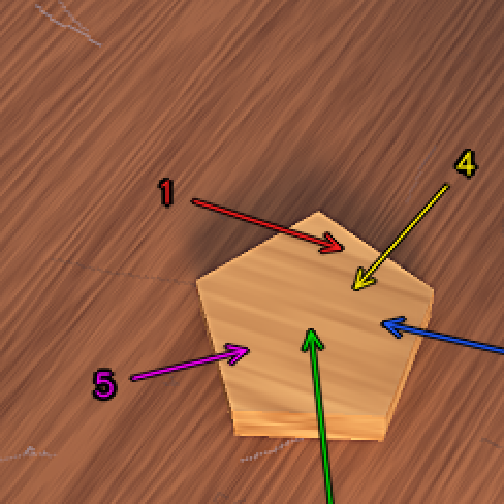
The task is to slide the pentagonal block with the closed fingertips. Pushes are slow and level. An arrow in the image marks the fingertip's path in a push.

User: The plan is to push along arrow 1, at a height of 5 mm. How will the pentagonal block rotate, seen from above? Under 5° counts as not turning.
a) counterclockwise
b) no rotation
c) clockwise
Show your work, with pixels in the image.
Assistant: The push goes from [194, 201] to [339, 248].
In the image, it goes mostly right.
The center of mass is at [313, 333].
The push's line passes above the center of mass.
Pushing right, above the center of mass, turns it clockwise.
Answer: c
